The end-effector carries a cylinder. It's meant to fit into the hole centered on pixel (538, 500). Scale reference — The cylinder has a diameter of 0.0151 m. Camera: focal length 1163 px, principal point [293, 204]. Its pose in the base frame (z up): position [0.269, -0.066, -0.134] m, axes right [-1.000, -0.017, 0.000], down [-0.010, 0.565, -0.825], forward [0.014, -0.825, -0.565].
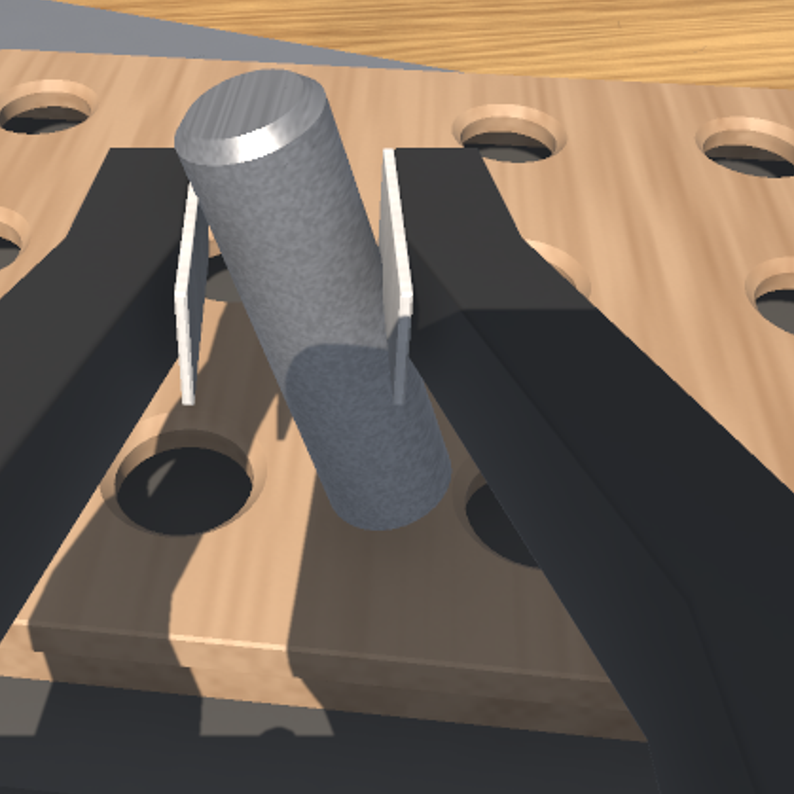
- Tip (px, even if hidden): [392, 487]
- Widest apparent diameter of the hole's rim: 148 px
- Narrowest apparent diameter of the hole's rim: 107 px
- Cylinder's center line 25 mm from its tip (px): [333, 335]
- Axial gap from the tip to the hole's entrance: 5.4 mm
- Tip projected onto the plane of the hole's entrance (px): [390, 517]
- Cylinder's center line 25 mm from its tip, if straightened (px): [403, 326]
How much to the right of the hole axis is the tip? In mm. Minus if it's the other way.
-17.5
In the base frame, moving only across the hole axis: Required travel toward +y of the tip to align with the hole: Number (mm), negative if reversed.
-3.1
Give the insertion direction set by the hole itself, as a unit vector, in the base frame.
[0.00, 0.00, -1.00]
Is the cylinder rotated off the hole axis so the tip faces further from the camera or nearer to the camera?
Further
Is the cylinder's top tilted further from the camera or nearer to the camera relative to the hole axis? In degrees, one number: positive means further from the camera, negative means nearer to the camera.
-4
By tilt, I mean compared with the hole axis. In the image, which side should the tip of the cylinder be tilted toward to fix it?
Left
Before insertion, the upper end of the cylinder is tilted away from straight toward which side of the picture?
Left
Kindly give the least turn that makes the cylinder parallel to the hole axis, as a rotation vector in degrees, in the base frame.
[1, -17, 0]
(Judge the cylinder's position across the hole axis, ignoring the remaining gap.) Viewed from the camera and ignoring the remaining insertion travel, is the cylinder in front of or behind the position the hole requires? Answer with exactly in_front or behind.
in_front
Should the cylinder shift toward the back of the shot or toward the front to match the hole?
Toward the back
